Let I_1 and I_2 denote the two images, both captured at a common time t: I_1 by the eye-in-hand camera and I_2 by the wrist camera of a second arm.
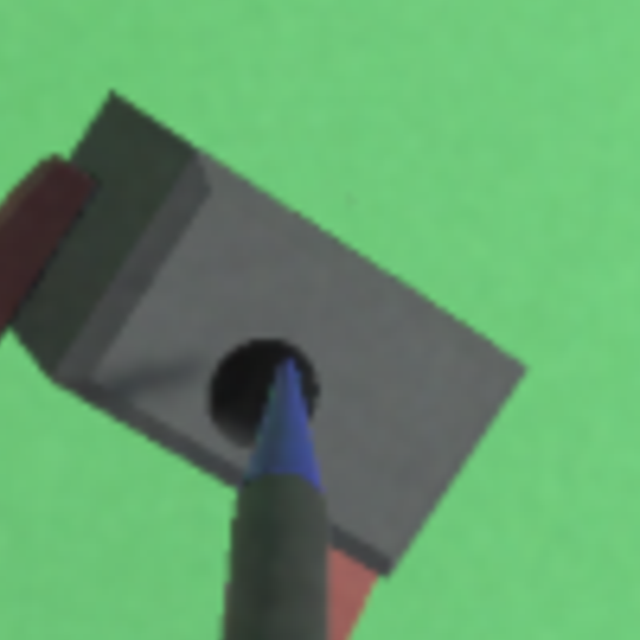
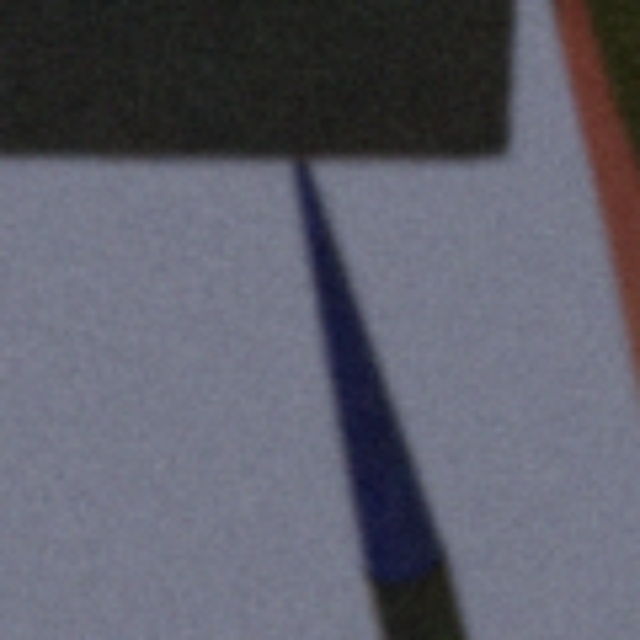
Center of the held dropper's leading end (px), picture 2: (299, 160)
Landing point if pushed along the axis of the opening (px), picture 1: (260, 343)
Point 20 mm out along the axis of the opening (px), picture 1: (329, 457)

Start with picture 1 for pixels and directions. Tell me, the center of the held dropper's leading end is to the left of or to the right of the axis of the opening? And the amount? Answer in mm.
Left, 0.3 mm
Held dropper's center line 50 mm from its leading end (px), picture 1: (277, 584)
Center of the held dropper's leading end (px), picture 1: (287, 367)
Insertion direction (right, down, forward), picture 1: [-0.28, -0.31, 0.91]

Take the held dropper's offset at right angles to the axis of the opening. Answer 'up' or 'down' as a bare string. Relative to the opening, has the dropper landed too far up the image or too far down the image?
up
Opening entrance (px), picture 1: (263, 394)
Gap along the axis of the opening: 8.5 mm
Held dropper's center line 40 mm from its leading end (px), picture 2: (413, 599)

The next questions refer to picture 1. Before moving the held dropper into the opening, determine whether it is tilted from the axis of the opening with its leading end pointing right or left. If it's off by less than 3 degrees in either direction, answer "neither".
Right
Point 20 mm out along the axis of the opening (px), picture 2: (262, 308)

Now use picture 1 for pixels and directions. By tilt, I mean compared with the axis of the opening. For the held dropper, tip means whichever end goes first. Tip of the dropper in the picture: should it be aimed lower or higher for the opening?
lower

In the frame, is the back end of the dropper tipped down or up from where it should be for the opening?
down
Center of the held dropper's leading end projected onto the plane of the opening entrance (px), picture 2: (299, 71)
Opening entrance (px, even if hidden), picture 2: (261, 101)

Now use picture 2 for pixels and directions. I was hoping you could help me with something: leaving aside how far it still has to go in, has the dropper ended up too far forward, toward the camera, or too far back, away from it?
back

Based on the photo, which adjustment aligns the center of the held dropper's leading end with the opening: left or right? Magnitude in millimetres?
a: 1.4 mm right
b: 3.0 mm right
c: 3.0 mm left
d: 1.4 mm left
c

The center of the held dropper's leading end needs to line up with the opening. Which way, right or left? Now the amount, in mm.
Left, 3.0 mm
